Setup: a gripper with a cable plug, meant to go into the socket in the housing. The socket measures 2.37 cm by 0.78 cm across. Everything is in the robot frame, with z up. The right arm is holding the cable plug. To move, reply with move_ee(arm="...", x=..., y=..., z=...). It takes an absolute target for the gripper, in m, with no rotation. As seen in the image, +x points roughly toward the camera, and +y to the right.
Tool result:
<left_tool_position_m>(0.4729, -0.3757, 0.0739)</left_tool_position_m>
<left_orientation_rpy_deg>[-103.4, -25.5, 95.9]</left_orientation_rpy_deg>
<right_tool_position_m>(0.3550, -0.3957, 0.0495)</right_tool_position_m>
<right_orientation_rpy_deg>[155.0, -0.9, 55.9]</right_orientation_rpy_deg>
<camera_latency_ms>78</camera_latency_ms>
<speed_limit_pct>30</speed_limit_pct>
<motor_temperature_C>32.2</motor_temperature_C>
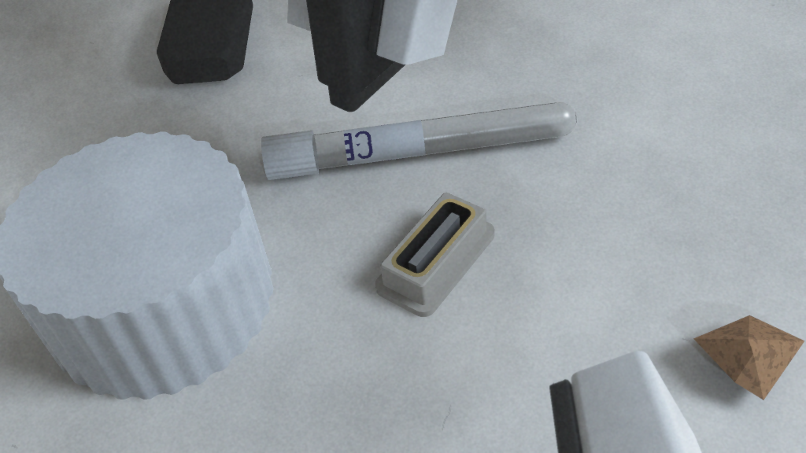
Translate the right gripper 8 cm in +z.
move_ee(arm="right", x=0.3550, y=-0.3957, z=0.1295)
